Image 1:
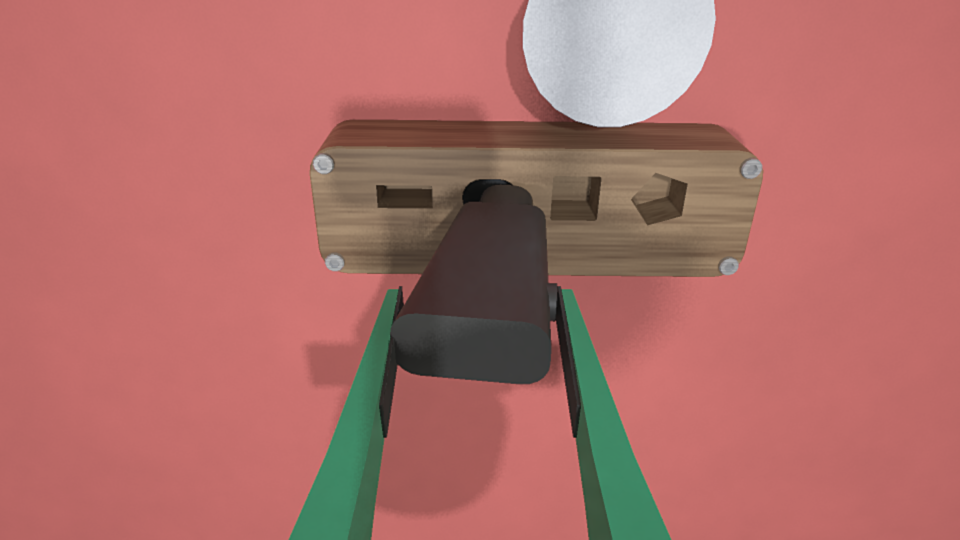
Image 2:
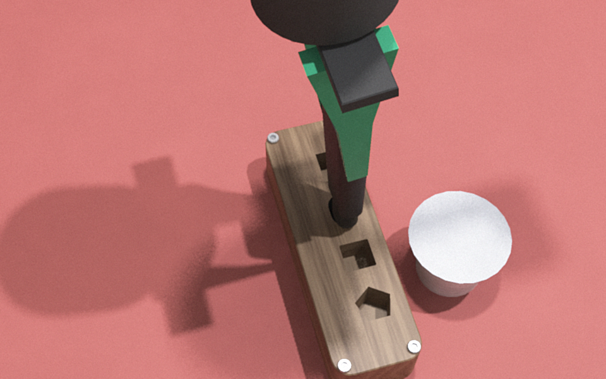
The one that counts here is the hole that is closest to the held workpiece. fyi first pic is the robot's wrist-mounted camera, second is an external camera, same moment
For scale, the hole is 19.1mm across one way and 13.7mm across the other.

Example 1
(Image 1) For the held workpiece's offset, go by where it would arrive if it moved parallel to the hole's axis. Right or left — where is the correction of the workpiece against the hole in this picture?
Left
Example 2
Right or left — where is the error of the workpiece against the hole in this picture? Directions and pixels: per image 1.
Right
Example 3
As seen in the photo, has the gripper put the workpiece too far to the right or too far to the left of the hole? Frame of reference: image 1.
It has put it too far to the right.
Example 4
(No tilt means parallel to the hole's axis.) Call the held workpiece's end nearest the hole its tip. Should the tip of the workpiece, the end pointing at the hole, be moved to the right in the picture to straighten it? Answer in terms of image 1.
No
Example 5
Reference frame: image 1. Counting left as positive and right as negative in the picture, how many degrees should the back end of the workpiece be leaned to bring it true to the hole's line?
-7.9°
